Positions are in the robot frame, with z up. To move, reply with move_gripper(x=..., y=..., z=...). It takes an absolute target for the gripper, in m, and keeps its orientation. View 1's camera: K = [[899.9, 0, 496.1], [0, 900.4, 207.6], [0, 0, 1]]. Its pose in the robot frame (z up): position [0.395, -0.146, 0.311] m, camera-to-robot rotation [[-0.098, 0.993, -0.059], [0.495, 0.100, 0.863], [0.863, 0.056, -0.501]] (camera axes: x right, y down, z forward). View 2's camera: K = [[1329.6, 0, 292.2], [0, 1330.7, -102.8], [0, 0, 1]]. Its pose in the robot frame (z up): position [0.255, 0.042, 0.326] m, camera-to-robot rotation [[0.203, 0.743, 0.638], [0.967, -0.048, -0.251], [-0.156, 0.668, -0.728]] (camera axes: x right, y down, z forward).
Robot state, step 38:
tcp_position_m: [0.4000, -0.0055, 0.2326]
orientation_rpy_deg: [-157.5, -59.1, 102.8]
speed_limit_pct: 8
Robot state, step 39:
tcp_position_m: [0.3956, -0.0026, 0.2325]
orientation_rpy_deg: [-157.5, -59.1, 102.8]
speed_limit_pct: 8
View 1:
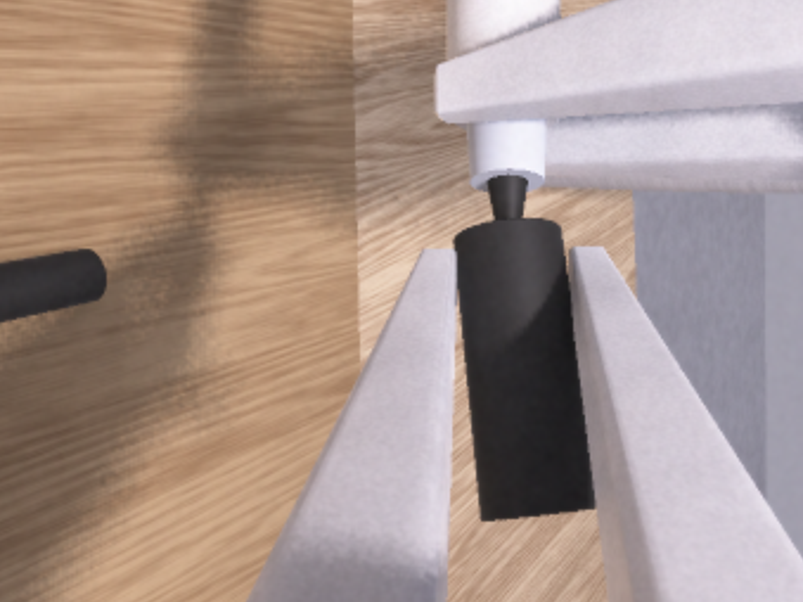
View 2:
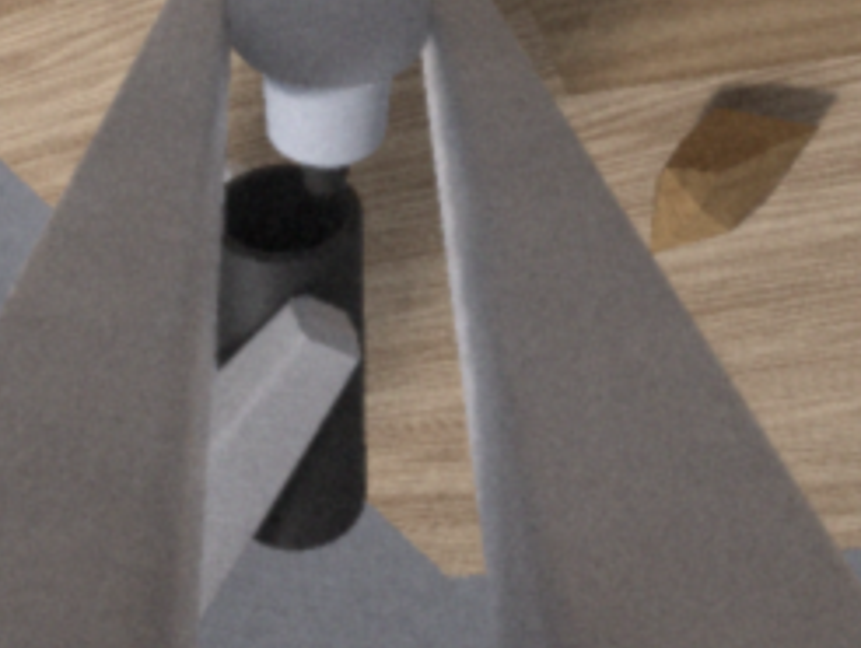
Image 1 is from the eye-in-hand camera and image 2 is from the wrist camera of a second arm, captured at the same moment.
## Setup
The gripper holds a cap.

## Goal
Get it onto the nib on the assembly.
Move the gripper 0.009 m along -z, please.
move_gripper(x=0.3956, y=-0.0026, z=0.2235)
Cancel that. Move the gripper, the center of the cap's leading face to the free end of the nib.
move_gripper(x=0.3944, y=0.0026, z=0.2298)
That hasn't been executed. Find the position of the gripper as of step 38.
[0.4000, -0.0055, 0.2326]
